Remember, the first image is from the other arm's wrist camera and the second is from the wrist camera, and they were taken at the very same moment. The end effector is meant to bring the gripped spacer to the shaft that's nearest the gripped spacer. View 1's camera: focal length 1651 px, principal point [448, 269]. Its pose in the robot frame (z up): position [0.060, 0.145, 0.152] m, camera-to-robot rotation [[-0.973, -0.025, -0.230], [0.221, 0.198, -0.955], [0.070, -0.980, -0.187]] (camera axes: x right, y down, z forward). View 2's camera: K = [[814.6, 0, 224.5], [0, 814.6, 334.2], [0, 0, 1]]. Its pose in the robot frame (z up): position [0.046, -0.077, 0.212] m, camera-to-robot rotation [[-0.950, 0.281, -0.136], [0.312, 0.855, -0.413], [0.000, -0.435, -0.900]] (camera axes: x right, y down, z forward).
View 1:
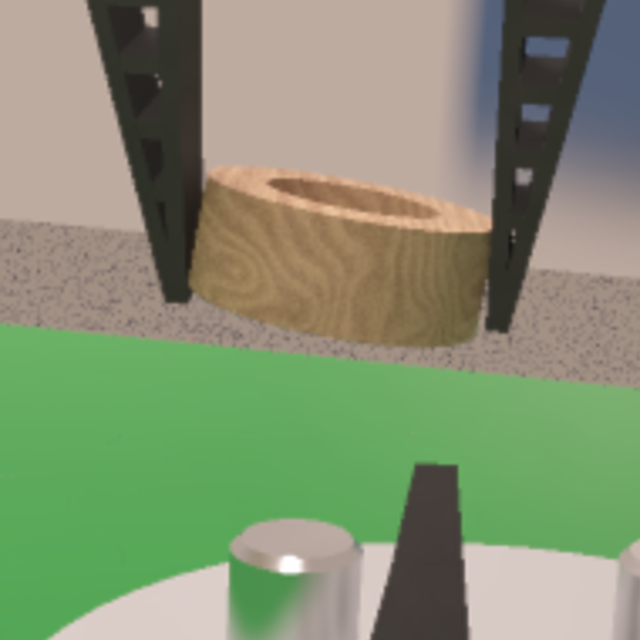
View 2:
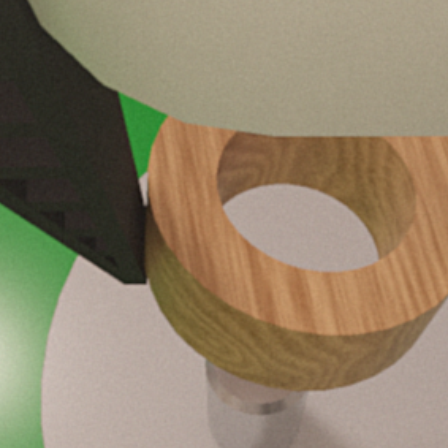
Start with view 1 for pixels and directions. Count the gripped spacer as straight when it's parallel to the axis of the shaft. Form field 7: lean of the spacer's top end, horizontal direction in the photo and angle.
Right, 7°
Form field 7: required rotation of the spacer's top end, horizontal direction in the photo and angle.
Left, 7°
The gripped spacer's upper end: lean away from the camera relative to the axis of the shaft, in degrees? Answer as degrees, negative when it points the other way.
+1
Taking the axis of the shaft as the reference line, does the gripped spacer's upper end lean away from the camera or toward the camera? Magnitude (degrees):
Away, 1°
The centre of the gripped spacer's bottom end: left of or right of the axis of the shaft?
Right
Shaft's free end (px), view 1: [297, 538]
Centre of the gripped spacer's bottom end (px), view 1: [333, 307]
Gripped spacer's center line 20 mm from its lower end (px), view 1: [353, 200]
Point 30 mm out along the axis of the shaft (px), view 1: [306, 382]
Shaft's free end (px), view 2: [259, 360]
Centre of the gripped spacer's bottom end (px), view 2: [292, 256]
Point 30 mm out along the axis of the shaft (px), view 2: [265, 297]
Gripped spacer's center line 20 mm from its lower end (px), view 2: [316, 186]
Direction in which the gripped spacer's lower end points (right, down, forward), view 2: [-0.12, 0.46, 0.88]
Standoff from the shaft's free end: 0.044 m
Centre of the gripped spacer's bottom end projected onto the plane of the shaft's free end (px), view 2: [277, 358]
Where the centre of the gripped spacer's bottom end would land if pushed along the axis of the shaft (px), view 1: [320, 539]
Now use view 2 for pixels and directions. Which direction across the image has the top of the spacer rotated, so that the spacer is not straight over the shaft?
Right
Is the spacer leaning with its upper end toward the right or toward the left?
Its upper end is leaning toward the right.
